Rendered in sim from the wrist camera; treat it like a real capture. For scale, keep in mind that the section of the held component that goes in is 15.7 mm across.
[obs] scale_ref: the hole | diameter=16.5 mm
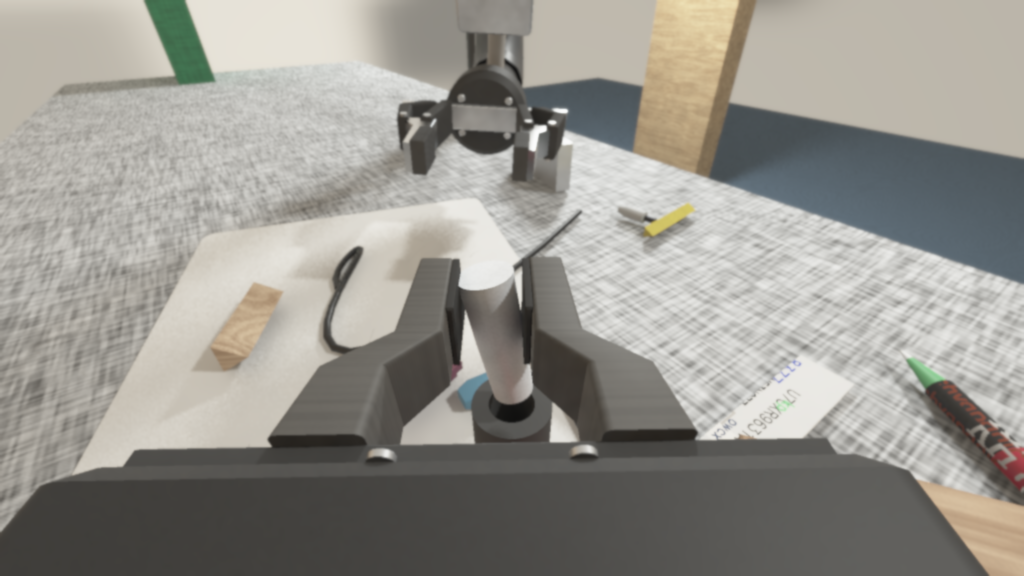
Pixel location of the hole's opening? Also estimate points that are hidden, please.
[511, 403]
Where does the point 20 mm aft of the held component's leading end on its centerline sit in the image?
[501, 342]
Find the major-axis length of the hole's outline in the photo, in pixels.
47 px
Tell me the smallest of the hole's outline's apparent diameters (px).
37 px
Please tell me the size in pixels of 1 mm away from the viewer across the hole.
2.3
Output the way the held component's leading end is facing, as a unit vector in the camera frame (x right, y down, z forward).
[0.18, 0.85, 0.50]
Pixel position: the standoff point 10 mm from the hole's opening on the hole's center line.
[511, 384]
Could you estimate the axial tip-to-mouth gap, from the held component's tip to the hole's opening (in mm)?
8.7 mm
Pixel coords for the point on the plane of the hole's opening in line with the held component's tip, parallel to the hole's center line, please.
[513, 405]
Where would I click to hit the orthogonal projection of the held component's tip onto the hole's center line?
[511, 386]
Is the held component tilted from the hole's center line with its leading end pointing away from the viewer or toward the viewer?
Toward
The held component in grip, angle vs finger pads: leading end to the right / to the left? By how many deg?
Right, 10 deg
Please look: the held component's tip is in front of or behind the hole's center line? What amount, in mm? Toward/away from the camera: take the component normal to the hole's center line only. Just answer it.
In front, 0.9 mm
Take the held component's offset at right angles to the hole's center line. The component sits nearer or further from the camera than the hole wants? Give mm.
Nearer, 0.9 mm.
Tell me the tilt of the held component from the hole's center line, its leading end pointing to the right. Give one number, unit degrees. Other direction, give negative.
+10
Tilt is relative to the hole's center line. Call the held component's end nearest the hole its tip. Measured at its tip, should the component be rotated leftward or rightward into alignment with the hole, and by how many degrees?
Leftward, 10°
